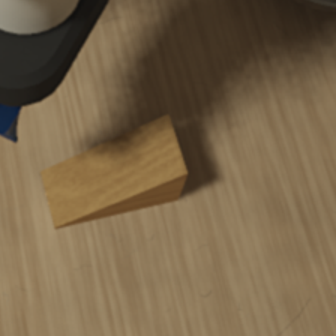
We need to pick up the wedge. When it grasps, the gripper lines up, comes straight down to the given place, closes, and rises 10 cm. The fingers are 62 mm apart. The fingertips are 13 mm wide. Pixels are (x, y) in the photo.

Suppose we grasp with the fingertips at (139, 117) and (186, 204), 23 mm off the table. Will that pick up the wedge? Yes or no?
Yes
